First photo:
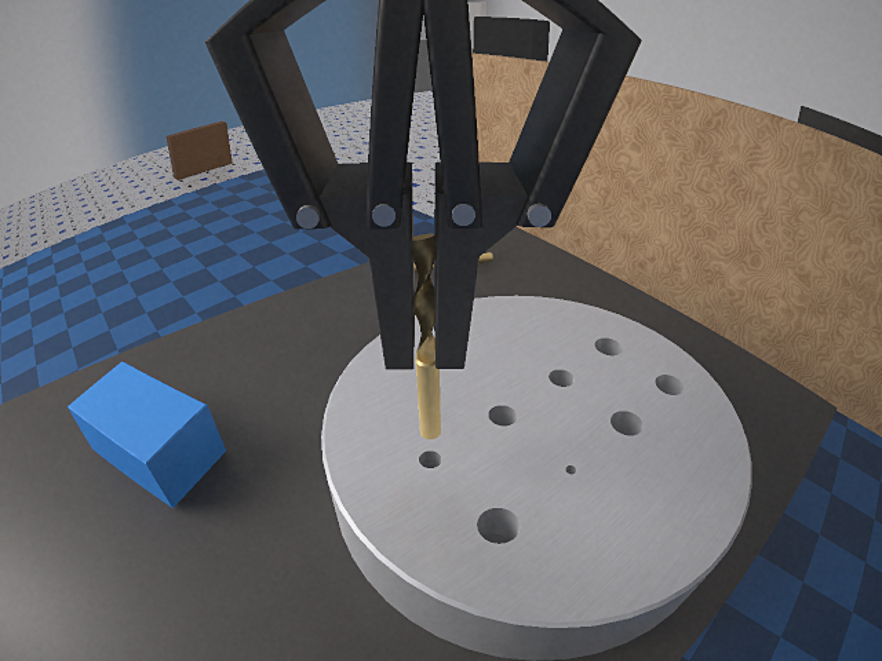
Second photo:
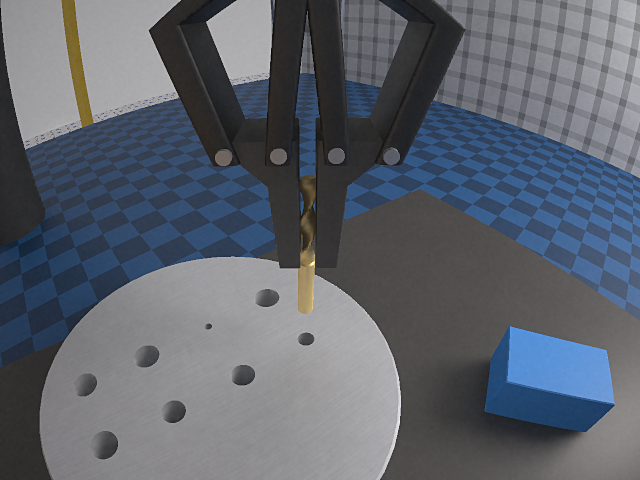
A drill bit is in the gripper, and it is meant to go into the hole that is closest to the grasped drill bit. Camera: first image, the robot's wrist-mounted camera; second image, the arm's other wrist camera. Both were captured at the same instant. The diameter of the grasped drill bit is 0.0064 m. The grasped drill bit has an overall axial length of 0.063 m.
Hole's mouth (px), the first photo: (430, 459)
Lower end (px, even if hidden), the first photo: (430, 433)
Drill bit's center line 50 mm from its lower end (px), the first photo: (424, 286)
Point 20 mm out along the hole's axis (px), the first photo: (430, 417)
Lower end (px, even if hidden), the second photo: (305, 309)
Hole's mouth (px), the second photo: (306, 339)
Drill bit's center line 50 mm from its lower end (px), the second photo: (307, 211)
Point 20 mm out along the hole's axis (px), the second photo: (305, 308)
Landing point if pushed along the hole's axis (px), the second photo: (305, 333)
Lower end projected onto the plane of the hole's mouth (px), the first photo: (430, 466)
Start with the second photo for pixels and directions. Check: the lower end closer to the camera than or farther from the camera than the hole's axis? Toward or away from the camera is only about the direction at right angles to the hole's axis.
Farther
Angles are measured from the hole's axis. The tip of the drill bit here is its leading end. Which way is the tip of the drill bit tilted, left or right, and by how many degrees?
Left, 2 degrees
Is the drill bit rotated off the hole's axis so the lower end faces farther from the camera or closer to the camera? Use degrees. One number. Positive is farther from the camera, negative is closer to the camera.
3
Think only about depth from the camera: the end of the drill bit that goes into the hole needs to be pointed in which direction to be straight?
Toward the camera
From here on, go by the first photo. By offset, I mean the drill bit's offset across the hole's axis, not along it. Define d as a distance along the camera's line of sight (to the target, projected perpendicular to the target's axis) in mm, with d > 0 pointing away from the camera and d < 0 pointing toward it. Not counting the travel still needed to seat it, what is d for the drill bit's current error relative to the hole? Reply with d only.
-3.2
